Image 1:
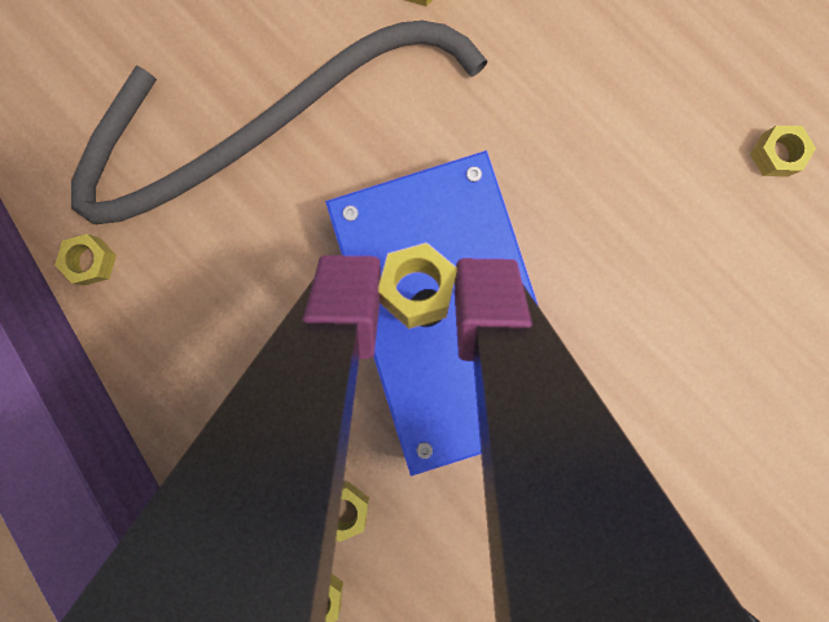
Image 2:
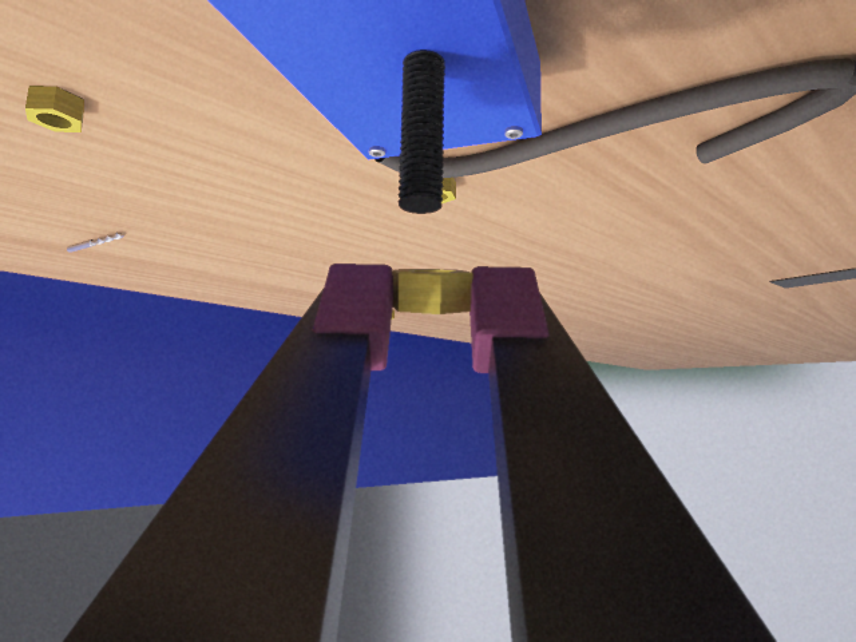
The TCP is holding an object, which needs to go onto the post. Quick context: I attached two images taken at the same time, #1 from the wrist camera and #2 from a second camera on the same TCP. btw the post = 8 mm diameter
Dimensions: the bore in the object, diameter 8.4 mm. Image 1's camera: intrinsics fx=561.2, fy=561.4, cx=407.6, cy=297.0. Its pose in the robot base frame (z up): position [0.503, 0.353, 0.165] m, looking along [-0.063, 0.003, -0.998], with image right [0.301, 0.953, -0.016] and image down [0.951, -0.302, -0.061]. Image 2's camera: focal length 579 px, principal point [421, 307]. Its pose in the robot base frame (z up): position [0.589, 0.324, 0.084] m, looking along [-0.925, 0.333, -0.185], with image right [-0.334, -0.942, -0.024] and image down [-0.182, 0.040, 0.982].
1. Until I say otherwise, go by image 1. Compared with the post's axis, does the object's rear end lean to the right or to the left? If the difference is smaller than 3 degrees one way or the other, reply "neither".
neither

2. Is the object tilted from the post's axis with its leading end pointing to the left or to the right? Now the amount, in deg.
0 degrees

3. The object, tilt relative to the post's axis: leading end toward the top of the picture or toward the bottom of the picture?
Down

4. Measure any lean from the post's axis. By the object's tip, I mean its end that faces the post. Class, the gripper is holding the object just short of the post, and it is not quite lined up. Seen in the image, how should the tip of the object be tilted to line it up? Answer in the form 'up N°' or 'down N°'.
up 17°

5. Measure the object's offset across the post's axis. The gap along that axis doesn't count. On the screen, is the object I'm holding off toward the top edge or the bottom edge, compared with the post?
top

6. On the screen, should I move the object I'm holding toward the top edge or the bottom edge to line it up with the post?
bottom
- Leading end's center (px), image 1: [417, 293]
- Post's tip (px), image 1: [428, 307]
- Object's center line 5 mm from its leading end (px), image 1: [417, 283]
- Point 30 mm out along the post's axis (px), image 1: [431, 298]
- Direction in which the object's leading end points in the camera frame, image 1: [0.01, 0.35, 0.94]
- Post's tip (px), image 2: [420, 206]
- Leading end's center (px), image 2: [431, 270]
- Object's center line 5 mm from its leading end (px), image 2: [431, 299]
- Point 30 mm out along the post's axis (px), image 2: [416, 378]
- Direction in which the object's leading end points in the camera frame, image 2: [0.02, -0.99, -0.11]
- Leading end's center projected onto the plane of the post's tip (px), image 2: [433, 211]
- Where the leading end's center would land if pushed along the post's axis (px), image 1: [417, 296]

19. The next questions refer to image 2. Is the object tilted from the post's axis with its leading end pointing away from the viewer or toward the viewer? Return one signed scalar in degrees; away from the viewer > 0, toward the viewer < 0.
-17

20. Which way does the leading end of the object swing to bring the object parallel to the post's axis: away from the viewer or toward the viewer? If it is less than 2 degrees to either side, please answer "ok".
Away
